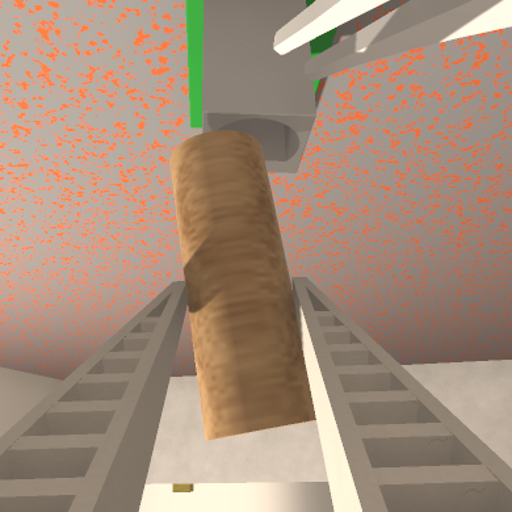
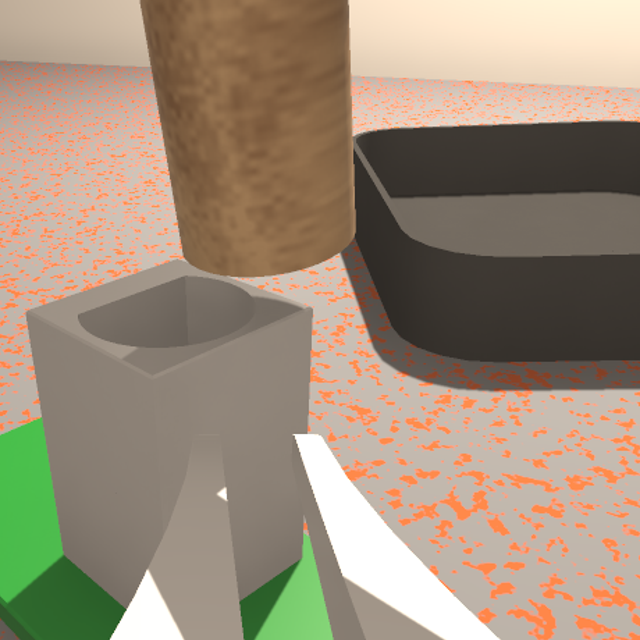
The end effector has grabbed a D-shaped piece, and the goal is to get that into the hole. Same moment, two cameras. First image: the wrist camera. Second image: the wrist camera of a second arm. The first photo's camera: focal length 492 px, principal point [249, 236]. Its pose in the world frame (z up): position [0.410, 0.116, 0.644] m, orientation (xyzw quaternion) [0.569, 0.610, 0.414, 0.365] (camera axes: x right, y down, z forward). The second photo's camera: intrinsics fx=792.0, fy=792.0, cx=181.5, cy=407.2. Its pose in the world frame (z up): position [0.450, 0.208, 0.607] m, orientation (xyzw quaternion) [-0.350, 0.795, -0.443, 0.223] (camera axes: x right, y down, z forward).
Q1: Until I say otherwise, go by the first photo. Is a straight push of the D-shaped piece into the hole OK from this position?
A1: No. Tilt the D-shaped piece's rear end 8 degrees left, pivoting on its tip. Turn it 6 degrees clockwise, as seen from its rear end. Shift the D-shaped piece 12 mm right and 12 mm to the far side. Then push it straight in.
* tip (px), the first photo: [216, 157]
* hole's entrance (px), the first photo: [254, 146]
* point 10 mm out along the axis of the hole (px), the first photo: [255, 172]
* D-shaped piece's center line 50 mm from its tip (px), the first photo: [244, 324]
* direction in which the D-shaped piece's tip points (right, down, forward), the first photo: [-0.17, -0.91, 0.37]
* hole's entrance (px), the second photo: [166, 308]
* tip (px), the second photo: [266, 235]
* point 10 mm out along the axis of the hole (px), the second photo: [163, 250]
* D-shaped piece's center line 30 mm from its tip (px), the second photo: [246, 32]
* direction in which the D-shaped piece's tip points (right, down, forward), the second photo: [0.16, 0.80, 0.58]
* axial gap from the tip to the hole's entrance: 12 mm
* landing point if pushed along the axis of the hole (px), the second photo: [266, 303]
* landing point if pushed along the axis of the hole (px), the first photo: [216, 125]
